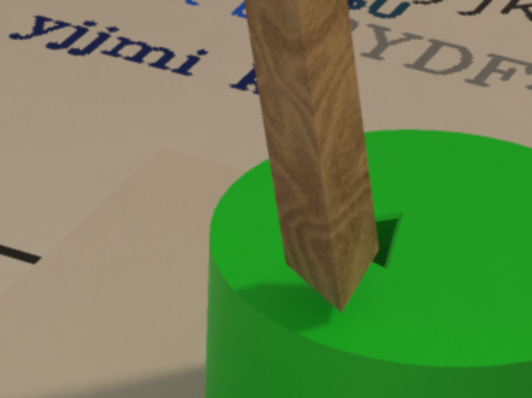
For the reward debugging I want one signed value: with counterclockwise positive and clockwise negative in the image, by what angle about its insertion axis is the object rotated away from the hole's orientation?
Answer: -15°
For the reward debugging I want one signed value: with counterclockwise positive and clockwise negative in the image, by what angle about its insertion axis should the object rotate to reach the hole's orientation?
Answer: 15°
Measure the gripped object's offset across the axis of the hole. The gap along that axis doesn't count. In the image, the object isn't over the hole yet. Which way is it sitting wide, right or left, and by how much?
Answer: Left, 3.3 mm
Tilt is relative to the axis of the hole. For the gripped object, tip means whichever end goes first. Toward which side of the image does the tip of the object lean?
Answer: Right
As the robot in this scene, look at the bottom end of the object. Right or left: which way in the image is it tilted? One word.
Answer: right
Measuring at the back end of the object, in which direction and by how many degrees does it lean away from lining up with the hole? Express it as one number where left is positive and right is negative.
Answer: +8°
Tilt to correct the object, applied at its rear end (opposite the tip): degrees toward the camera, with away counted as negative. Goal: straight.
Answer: -12°
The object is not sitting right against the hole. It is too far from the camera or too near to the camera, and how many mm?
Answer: Too near to the camera, by 14.3 mm.
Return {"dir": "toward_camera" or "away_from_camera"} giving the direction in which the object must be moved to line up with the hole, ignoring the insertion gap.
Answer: {"dir": "away_from_camera"}
